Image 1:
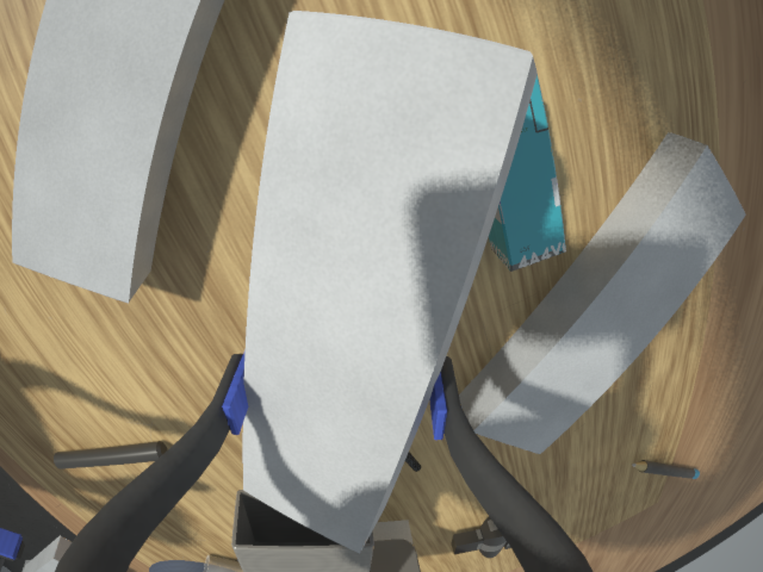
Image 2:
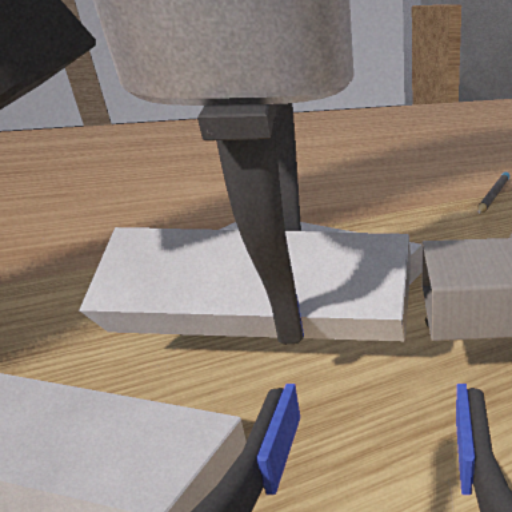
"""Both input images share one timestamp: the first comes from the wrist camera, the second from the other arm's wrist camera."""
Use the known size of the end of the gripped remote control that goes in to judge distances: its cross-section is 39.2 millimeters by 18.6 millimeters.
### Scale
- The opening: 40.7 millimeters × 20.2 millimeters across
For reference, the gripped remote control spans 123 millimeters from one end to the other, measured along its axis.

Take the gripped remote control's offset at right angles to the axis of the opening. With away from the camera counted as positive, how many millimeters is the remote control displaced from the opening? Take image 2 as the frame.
4 mm
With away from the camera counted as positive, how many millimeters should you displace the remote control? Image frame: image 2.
-4 mm
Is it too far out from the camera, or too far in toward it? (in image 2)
Too far out from the camera, 4 mm.
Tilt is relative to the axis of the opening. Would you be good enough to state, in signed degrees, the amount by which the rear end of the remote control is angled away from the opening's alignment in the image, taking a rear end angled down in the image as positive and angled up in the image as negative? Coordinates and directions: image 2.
-4°
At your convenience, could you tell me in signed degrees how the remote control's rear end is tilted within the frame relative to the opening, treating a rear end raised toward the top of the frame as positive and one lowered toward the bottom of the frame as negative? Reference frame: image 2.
+4°
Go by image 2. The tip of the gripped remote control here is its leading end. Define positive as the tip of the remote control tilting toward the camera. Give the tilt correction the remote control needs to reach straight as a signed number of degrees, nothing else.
-7
